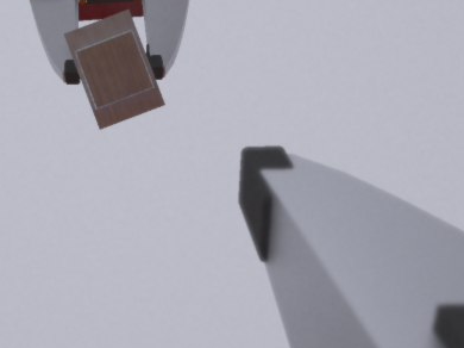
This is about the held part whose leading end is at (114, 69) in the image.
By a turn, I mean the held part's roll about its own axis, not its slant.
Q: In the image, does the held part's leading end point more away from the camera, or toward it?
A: toward
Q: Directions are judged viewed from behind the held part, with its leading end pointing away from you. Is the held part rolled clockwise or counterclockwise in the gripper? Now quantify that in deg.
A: 18° clockwise
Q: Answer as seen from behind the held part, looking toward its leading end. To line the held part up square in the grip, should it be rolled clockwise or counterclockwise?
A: counterclockwise
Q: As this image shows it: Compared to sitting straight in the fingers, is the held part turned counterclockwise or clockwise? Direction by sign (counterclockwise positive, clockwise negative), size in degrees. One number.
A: 18
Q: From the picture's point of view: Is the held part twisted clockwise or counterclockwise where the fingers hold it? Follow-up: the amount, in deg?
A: 18° counterclockwise
